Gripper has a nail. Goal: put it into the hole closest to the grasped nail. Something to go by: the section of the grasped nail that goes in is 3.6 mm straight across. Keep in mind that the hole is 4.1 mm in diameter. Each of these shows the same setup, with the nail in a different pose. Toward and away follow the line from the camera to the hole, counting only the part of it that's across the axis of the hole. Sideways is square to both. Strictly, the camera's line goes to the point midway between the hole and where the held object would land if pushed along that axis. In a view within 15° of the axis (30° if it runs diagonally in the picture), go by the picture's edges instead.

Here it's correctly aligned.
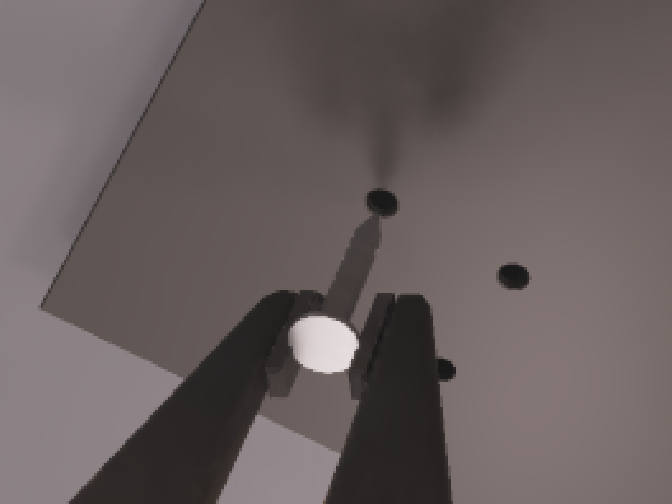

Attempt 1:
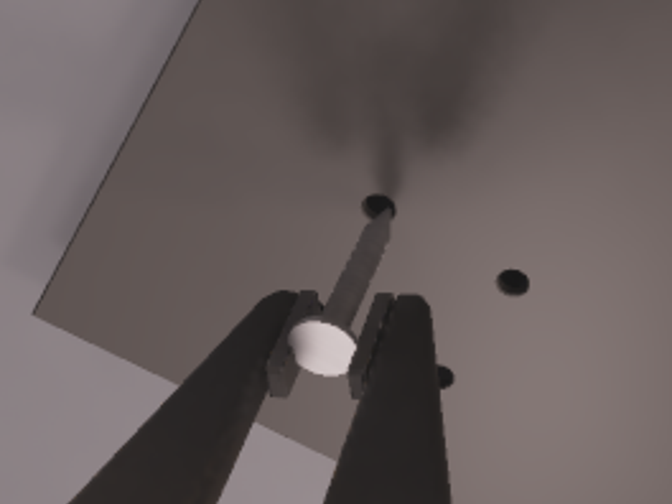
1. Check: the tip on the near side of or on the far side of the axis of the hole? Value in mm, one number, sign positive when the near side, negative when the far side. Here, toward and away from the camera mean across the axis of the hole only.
0.6
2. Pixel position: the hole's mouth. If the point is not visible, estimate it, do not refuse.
[378, 208]
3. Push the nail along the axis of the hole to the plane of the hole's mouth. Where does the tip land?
[388, 208]

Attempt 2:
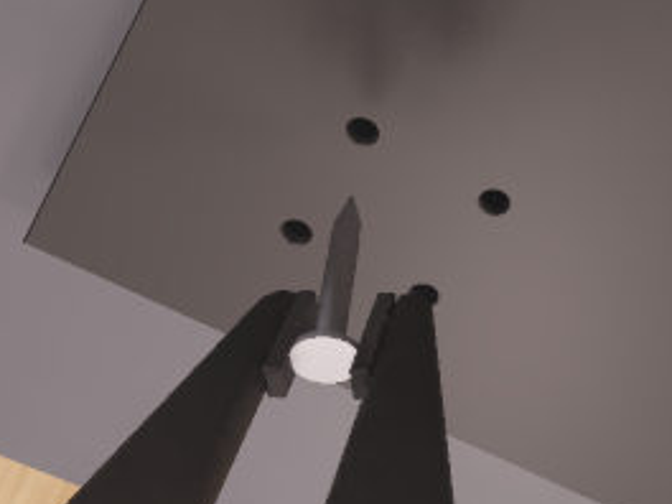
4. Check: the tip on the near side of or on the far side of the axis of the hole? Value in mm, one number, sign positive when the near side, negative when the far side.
-3.3
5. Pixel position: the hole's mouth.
[361, 132]
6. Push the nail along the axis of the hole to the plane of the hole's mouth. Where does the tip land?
[367, 155]

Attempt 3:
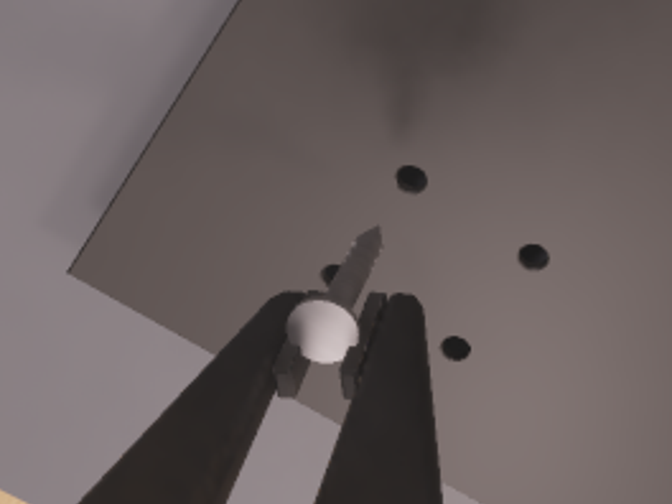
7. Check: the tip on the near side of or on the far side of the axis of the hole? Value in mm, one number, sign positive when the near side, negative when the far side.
-3.1
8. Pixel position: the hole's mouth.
[410, 179]
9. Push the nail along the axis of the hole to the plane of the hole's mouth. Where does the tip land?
[392, 193]
